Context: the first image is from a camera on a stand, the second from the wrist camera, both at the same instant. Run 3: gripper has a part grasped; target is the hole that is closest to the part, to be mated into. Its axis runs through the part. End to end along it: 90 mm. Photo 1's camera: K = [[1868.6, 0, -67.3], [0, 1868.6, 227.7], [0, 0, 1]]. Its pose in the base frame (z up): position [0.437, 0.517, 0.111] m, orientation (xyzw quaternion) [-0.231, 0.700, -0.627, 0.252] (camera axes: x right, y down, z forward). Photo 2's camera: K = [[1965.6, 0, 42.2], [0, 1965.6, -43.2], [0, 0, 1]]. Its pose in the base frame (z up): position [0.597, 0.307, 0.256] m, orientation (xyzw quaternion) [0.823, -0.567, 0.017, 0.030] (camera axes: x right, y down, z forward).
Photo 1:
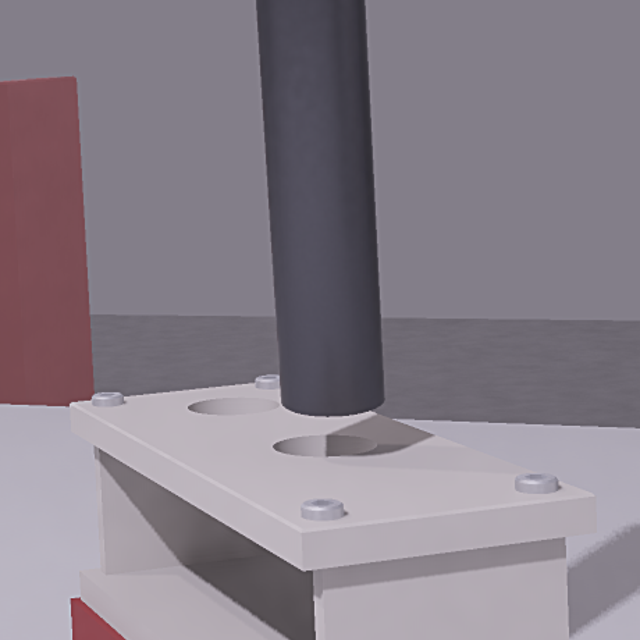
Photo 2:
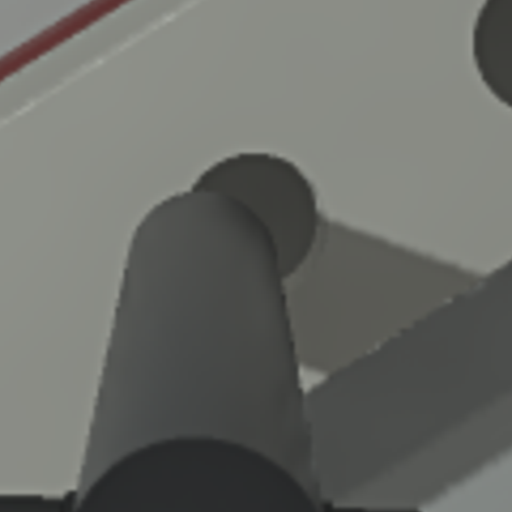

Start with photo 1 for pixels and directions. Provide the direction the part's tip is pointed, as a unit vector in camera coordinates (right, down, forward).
[0.10, 0.97, 0.23]

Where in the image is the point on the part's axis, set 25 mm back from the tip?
x=323, y=239

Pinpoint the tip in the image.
x=332, y=399

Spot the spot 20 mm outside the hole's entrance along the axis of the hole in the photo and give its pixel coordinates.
x=318, y=317

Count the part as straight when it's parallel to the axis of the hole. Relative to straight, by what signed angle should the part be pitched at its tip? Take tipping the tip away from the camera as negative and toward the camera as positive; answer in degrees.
+8°

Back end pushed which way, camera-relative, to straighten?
Away from the camera.

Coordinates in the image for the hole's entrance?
x=324, y=445

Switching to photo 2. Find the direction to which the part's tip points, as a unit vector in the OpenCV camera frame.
[0.08, -0.04, 1.00]

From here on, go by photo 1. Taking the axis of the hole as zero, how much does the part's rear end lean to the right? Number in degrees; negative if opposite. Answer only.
-1

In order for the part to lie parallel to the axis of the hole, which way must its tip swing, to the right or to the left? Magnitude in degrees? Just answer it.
1° left

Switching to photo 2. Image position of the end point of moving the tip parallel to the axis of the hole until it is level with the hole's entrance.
x=191, y=250

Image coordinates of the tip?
x=202, y=265

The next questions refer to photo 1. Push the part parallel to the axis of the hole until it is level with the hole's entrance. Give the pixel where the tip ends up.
x=335, y=455

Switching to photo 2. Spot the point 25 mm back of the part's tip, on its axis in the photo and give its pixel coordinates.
x=201, y=319

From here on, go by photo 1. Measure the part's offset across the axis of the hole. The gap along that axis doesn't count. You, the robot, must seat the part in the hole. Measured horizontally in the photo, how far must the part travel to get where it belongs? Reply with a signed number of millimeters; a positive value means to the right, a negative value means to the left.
-2 mm

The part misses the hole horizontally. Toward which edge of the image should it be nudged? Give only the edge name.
left

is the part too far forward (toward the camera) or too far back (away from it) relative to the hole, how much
too far forward, 7 mm

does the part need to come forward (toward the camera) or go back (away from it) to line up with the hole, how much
back, 7 mm

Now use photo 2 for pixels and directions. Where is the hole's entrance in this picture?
x=253, y=227

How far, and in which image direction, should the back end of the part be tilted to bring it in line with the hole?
8° to the right

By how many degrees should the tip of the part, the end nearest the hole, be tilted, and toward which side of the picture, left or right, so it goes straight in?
8° to the left
